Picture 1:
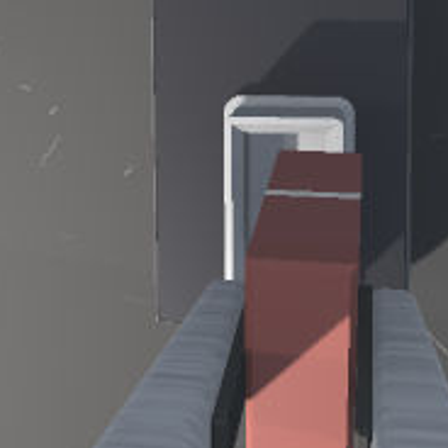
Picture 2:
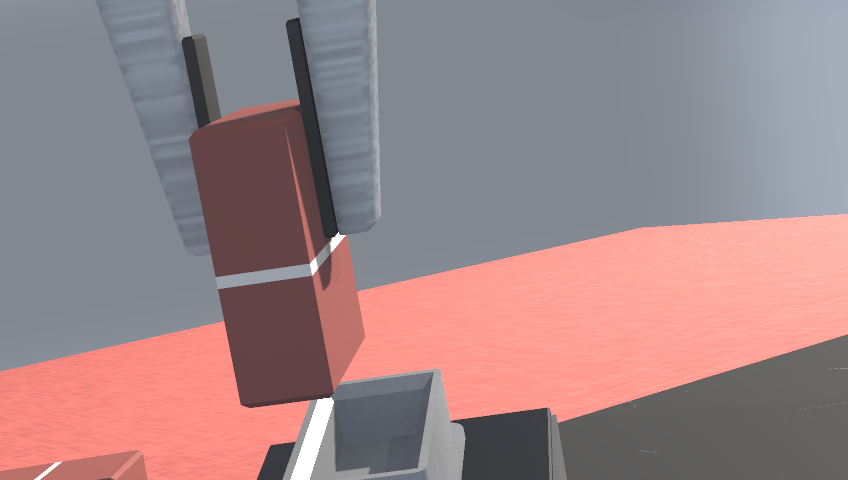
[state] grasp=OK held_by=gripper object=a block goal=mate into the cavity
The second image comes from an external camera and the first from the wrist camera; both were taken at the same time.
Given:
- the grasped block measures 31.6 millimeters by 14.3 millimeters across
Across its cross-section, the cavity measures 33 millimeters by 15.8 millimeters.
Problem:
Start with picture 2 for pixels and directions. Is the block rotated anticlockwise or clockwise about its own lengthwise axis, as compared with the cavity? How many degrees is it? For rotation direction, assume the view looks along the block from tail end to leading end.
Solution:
Clockwise, 1°
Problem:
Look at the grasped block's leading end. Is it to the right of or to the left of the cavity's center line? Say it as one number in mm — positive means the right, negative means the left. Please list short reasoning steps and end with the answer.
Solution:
Leading end at (307, 374), cavity at (366, 424)
Gap along the axis ≈ 10.4 mm
Pushed straight in, it lands at (320, 433)
Its miss has a component of 46.3 px to the left
Scale that way ≈ 6.22 px/mm
Offset = 46.3 / 6.22 = 7.4 mm
Answer: -7.4
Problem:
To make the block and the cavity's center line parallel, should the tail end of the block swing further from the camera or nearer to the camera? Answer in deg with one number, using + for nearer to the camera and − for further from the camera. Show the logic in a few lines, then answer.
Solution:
Leading end at (307, 374)
30 mm back along its center line: (273, 190)
If it were straight, that would be at (268, 195)
The difference has a component of 4.9 px further from the camera
At about 1.52 px/mm, that's 4.9 / 1.52 = 3.2 mm
Its tail end leans asin(3.2 / 30) = 6° that way, so its leading end points nearer to the camera
Answer: 6
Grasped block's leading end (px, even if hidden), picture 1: (319, 234)
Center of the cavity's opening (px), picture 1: (283, 220)
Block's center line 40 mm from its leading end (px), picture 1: (301, 367)
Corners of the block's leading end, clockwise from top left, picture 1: (285, 153), (356, 156), (352, 313), (283, 308)
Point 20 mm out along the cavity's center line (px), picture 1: (271, 258)
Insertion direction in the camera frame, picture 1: [0.11, -0.09, 0.99]
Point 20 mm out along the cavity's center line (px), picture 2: (342, 309)
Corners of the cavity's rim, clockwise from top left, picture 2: (331, 390), (421, 377), (405, 463), (303, 477)
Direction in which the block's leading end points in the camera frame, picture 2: [0.16, 0.97, 0.18]
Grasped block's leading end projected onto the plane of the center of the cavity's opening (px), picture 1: (322, 216)
